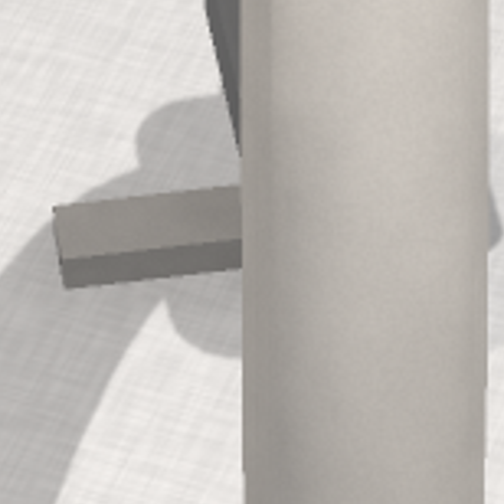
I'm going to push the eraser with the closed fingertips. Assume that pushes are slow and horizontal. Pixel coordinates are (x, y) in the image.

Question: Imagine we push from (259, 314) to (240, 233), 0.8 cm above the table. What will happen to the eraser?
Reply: It slides, and turns counterclockwise by about 25° (seen from above).
